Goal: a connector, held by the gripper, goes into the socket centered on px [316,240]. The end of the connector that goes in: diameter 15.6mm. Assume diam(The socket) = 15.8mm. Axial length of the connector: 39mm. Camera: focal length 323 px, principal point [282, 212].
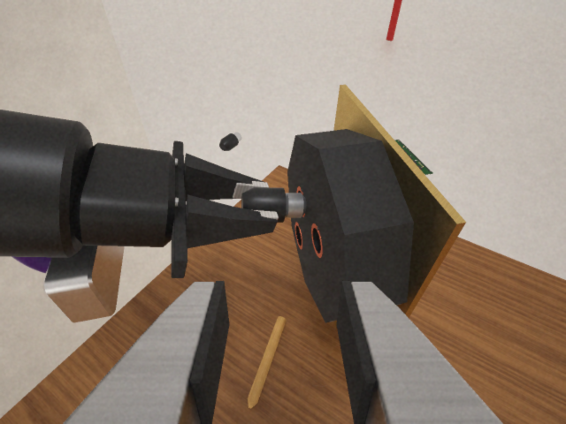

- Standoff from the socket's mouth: 0.1 cm
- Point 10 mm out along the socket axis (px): [300, 243]
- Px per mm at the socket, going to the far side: 0.4
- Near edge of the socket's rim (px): [320, 240]
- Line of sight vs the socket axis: 75°
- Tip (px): [304, 205]
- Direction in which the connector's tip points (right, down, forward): [0.98, 0.01, 0.20]
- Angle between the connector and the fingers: 12°
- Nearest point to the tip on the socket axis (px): [315, 240]
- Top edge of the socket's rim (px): [314, 227]
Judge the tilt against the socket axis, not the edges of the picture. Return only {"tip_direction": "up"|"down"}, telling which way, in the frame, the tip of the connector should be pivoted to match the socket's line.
{"tip_direction": "up"}
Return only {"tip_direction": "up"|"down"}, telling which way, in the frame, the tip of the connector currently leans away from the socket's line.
{"tip_direction": "down"}
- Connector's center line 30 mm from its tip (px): [257, 204]
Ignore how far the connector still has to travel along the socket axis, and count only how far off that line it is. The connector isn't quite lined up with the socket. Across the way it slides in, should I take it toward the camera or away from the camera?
toward
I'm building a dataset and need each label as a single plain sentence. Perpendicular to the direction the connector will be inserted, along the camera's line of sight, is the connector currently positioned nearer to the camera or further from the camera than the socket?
It is positioned further from the camera.
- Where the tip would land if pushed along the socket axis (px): [305, 205]
